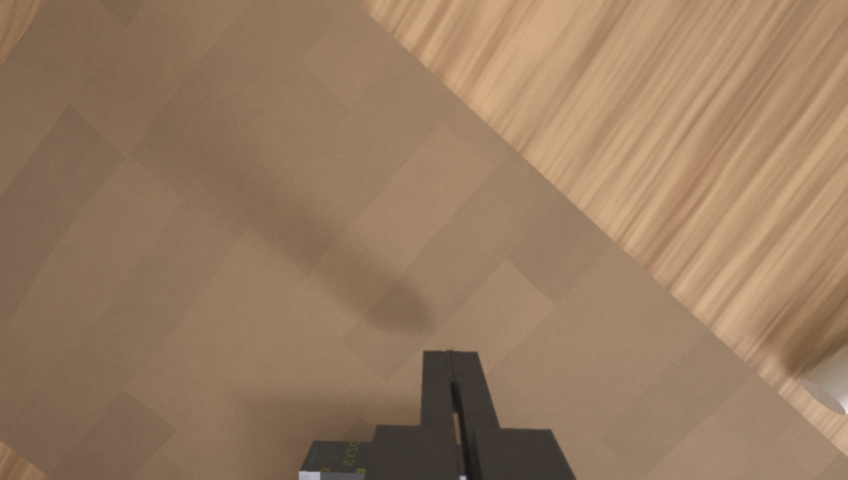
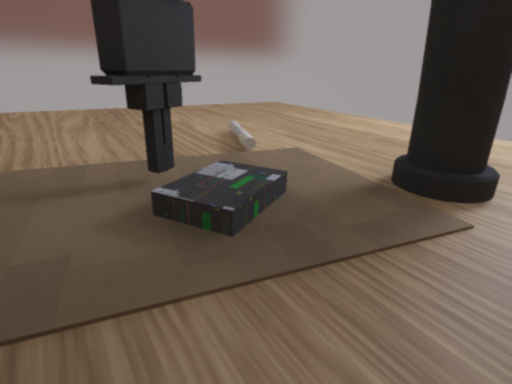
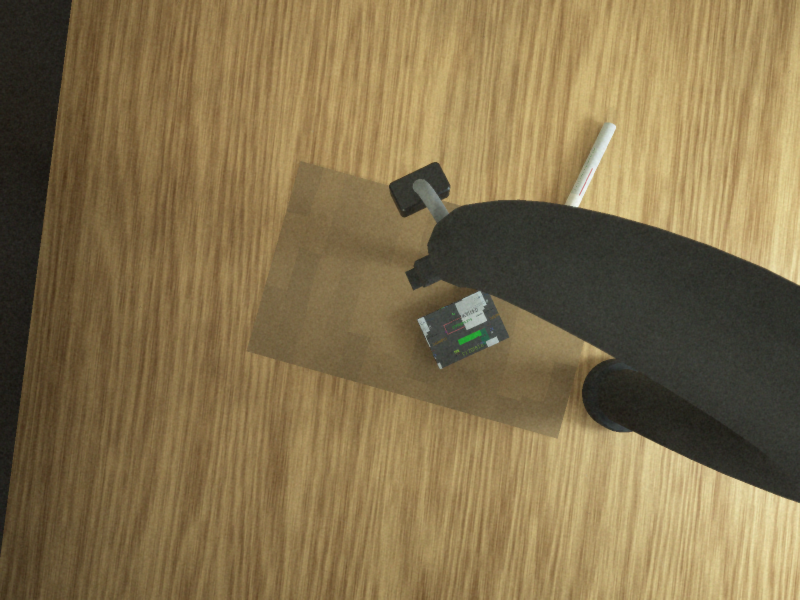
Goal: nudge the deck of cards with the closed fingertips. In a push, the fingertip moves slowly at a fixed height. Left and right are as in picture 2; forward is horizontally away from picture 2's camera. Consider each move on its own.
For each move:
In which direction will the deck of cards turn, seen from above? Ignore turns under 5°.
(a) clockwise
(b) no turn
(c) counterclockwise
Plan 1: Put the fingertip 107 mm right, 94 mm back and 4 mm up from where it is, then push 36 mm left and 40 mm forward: b
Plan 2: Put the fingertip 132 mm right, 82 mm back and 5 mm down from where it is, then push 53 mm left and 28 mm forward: b
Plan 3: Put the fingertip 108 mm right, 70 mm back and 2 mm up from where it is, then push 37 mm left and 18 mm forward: b
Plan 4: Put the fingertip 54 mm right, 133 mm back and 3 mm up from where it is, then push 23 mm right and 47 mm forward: c
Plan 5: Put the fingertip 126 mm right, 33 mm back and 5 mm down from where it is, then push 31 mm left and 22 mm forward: c
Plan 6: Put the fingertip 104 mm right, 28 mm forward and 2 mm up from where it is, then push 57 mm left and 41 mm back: c
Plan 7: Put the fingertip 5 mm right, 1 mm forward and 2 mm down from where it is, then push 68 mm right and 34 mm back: a
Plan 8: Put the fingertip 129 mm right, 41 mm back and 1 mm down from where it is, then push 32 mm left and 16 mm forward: c
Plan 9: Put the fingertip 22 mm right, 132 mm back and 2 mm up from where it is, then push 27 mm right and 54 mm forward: b
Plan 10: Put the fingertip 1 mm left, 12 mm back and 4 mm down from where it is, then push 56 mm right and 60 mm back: c
